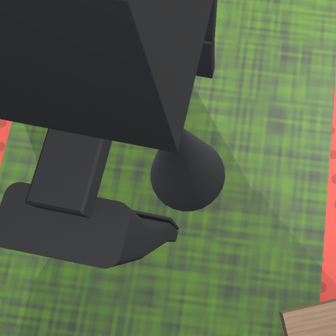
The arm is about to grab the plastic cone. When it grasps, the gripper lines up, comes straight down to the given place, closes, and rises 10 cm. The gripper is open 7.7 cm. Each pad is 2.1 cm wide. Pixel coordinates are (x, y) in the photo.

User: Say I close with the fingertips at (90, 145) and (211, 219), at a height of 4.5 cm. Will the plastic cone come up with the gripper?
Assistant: No
